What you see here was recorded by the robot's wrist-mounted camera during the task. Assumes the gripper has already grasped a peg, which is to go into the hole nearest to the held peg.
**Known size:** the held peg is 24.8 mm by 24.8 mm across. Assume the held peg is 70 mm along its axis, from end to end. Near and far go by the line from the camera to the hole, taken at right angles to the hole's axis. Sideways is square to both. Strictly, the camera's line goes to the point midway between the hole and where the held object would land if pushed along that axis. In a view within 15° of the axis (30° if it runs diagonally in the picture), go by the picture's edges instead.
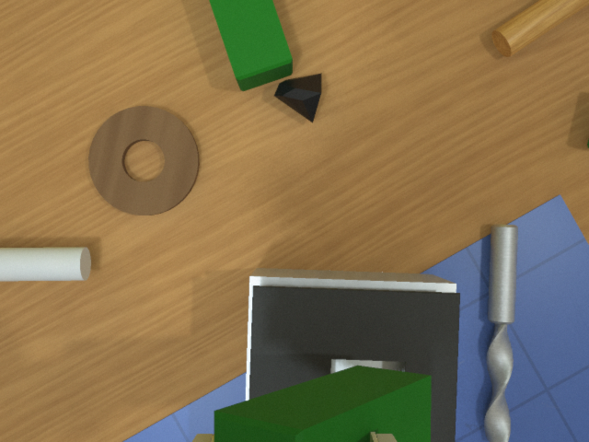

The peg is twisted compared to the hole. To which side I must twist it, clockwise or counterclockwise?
Clockwise
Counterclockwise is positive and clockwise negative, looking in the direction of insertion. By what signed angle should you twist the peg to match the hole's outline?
-2.0°
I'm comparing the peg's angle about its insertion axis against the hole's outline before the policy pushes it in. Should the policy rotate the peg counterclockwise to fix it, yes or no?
No.
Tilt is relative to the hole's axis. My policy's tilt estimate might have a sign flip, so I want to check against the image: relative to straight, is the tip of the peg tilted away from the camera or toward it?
The tip is tilted away from the camera.
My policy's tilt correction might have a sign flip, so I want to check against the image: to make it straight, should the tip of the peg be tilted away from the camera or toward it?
The tip should be tilted toward the camera.
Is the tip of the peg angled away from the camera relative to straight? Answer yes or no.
yes
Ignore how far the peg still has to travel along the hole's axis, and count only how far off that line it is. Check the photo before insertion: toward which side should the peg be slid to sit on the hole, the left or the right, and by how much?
The left, 6 mm
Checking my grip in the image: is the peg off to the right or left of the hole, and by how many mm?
Right, 6 mm
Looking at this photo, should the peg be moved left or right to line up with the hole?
It should be moved left.
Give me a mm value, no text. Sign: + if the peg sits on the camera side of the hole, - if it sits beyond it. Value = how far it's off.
3
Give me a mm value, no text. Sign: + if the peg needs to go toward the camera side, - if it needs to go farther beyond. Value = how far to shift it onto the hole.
-3
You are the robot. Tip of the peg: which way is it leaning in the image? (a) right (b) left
a
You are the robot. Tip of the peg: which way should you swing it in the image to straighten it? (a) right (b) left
b
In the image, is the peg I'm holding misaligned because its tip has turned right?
Yes
